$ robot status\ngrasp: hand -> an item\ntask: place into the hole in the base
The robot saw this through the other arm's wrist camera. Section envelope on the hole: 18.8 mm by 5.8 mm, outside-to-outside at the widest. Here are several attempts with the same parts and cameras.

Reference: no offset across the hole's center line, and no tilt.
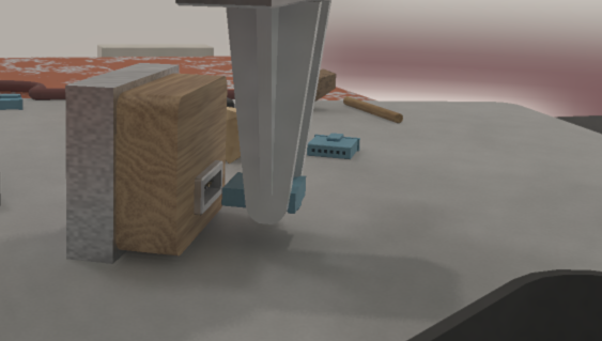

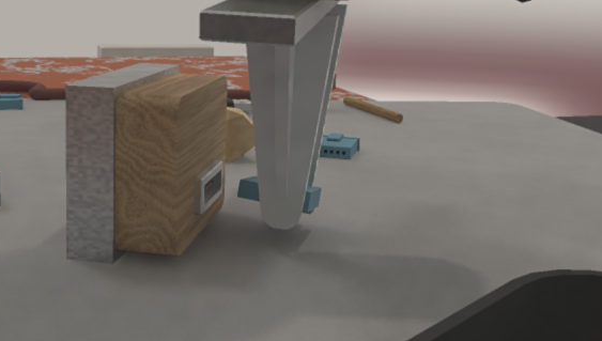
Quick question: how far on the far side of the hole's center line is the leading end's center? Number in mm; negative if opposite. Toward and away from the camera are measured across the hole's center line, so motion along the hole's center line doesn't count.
6

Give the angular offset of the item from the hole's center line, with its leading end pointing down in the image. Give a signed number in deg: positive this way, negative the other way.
-6

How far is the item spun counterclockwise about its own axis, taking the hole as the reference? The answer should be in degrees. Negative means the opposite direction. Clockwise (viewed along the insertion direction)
-10

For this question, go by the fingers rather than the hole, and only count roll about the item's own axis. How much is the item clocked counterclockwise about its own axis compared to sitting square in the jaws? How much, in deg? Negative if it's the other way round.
-15

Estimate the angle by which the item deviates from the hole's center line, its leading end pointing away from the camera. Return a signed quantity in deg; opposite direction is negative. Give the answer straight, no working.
2

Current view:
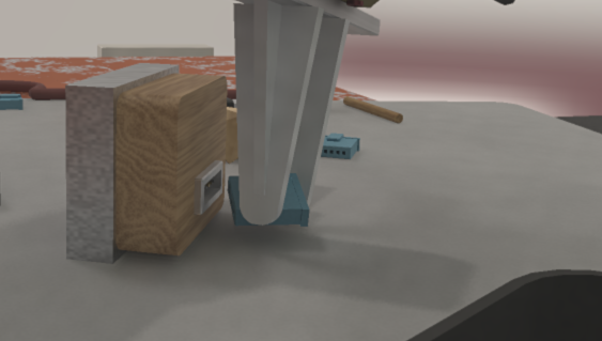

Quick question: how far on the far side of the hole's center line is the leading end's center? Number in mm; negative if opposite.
1

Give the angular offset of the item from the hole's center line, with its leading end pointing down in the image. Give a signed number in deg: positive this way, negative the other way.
6

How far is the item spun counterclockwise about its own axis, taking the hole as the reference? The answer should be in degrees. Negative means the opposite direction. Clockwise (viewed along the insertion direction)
16

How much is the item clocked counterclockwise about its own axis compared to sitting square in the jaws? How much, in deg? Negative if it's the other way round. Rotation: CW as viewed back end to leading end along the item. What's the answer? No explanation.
27

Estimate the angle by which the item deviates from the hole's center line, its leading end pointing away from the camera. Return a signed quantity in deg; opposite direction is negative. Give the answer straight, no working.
-20

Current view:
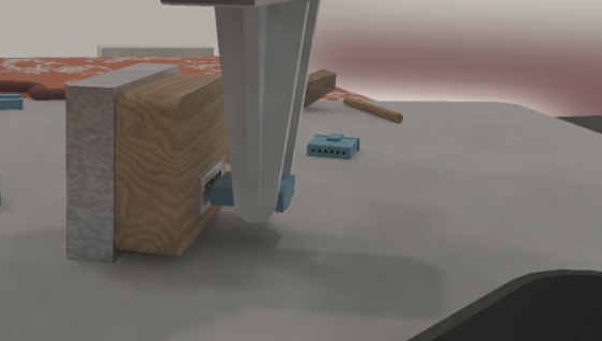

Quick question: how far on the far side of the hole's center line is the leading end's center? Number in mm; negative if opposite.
0

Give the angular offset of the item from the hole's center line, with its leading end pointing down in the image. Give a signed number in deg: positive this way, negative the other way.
0

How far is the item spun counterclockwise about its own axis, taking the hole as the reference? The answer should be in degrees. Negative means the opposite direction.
0

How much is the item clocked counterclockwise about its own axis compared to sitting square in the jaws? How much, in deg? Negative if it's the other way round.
0

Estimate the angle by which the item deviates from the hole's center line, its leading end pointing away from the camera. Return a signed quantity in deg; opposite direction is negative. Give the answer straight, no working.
0

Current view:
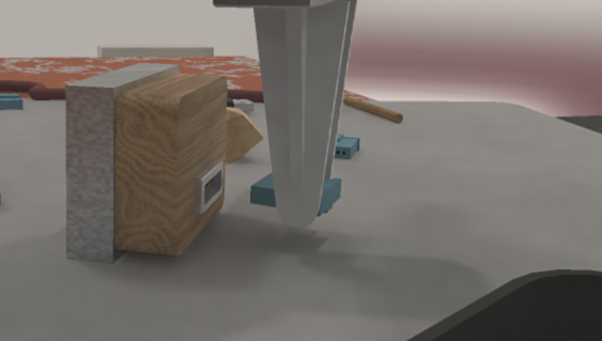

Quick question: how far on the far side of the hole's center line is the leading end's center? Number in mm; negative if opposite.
4

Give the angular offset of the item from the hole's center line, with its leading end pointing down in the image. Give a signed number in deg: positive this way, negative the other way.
-4

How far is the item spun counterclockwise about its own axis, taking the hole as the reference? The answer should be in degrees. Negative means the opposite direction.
1

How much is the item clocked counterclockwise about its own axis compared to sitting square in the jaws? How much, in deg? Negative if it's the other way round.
1

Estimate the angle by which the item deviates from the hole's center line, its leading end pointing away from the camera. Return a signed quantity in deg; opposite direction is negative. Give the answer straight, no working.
10

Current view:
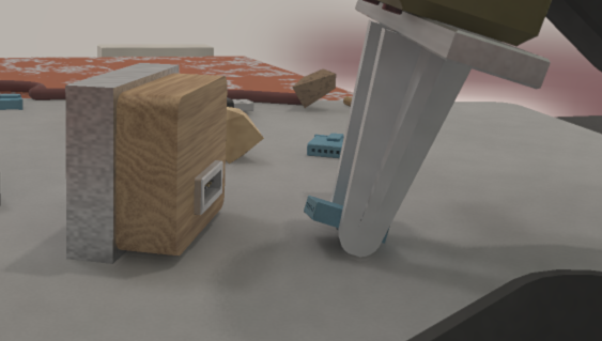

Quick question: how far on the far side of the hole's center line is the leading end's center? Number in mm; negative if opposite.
2

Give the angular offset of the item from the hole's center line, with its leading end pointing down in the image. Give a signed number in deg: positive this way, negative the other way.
-12

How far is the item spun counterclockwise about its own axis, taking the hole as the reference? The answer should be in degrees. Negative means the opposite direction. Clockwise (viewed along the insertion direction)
-12

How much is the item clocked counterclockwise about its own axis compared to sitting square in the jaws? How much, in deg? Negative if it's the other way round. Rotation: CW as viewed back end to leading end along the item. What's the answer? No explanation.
-12

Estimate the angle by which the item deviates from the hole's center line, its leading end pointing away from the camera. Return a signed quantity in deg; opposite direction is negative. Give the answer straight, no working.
-17

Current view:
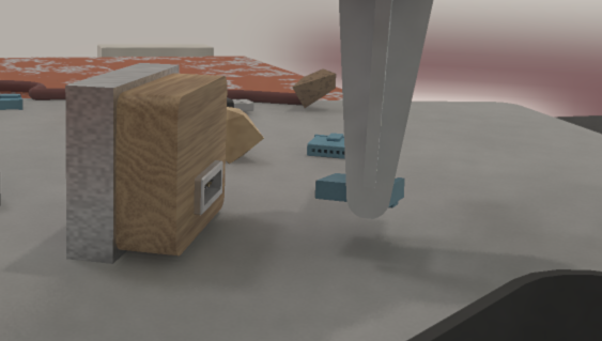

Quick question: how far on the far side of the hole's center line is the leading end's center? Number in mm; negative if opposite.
5

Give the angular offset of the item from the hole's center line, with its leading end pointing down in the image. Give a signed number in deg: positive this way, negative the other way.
-1

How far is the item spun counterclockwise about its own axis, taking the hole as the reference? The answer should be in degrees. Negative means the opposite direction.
-6

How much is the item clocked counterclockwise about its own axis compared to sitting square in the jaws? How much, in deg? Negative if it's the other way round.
0

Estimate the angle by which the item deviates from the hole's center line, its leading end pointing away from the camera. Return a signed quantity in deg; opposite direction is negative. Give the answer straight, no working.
11

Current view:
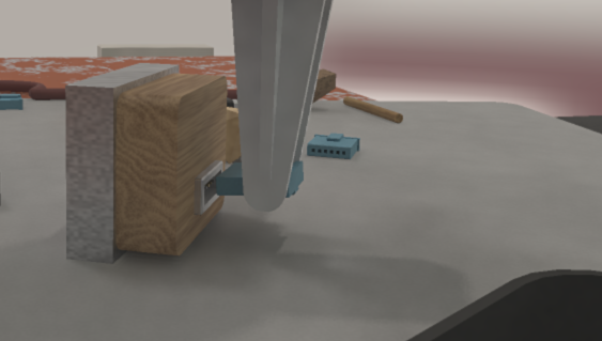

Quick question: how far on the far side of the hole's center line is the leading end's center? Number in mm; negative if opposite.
-1

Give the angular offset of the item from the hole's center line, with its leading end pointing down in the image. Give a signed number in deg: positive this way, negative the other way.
4

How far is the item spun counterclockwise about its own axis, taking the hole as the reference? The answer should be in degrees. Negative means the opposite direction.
0

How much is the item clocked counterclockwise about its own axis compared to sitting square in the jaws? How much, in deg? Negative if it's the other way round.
0

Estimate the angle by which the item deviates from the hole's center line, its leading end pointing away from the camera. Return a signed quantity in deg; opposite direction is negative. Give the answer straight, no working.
4
